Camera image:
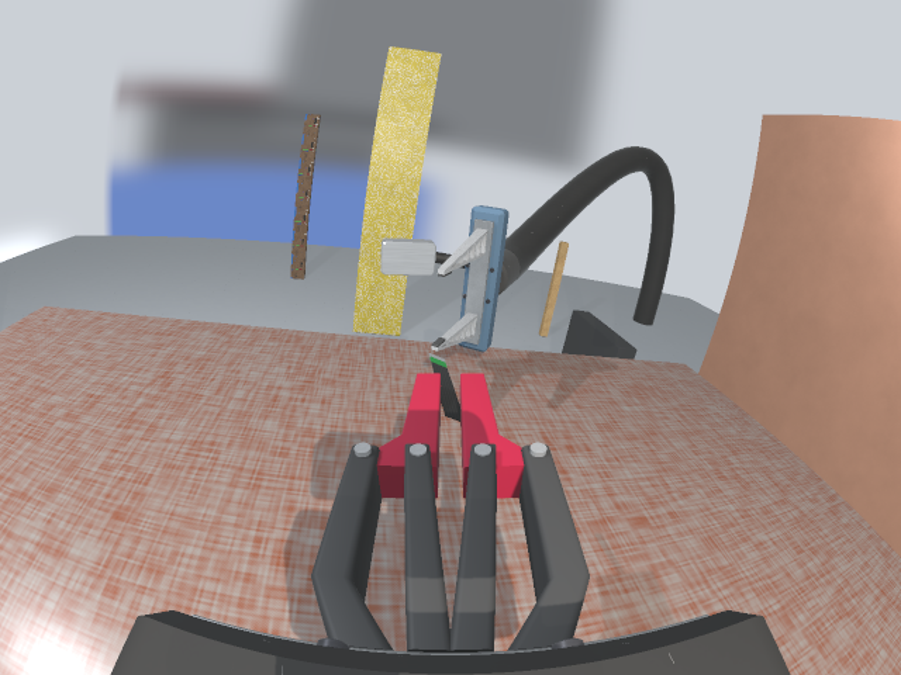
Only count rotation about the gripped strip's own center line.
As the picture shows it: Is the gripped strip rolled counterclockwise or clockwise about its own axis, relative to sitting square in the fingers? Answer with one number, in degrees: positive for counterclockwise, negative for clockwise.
-27
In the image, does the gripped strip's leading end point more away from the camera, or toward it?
Away
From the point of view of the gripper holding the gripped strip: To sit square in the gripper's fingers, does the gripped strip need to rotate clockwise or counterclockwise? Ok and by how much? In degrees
27° counterclockwise
